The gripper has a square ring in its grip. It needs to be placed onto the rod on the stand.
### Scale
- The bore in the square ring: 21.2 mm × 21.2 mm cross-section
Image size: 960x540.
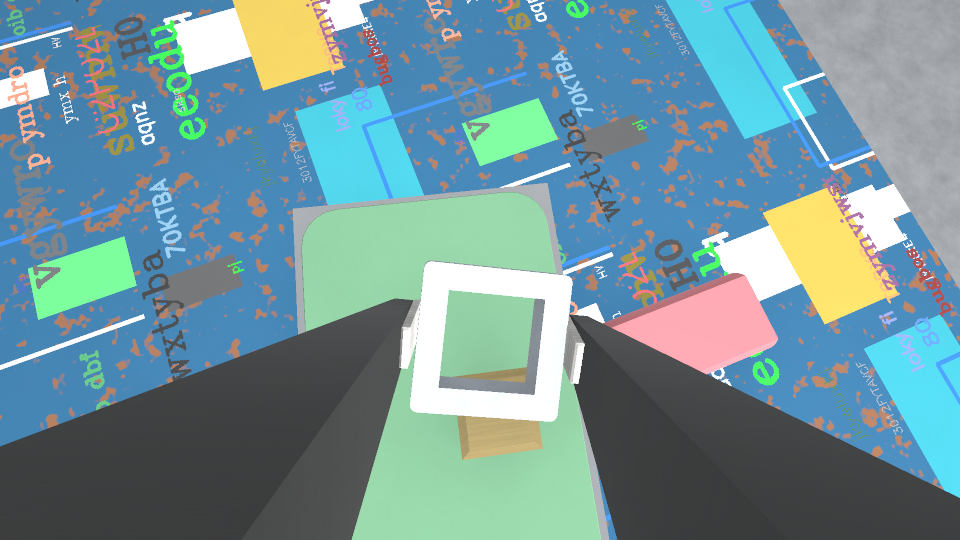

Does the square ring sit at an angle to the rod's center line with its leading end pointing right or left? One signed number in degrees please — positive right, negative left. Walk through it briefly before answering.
Leading end at [486, 335]
10 mm back along its center line: [492, 343]
If it were straight, that would be at [489, 329]
The difference has a component of 3.2 px right
At about 4.59 px/mm, that's 3.2 / 4.59 = 0.7 mm
Its back end leans asin(0.7 / 10) = 4° that way, so its leading end points left
So: -4
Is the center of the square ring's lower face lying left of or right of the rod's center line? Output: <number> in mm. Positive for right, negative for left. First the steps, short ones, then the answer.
Leading end at [486, 335], rod at [497, 412]
Gap along the axis ≈ 7.1 mm
Pushed straight on, it lands at [484, 338]
Its miss has a component of 12.7 px left
Scale that way ≈ 4.05 px/mm
Offset = 12.7 / 4.05 = 3.1 mm
So: -3.1
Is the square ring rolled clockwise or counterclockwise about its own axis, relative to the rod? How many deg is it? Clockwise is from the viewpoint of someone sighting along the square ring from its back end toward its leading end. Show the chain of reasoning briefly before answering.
Across its leading end, its midline runs from [417, 328] to [553, 341]
Matched to the rod, that would run from [417, 343] to [553, 326]
So it's rolled about 12° clockwise
So: Clockwise, 12°
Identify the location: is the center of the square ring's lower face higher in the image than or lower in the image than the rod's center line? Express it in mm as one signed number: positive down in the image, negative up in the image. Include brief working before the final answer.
Leading end at [486, 335], rod at [497, 412]
Gap along the axis ≈ 7.1 mm
Pushed straight on, it lands at [484, 338]
Its miss has a component of 74.0 px up in the image
Scale that way ≈ 4.14 px/mm
Offset = 74.0 / 4.14 = 17.9 mm
So: -17.9
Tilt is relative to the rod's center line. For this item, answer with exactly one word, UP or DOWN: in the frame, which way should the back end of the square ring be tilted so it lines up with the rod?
UP
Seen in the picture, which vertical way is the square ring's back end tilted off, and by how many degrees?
Down, 17°
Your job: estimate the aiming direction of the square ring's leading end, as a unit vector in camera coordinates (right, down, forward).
[-0.11, -0.04, 0.99]
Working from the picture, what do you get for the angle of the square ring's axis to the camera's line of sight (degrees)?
12°
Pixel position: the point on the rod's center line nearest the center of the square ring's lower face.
[500, 413]
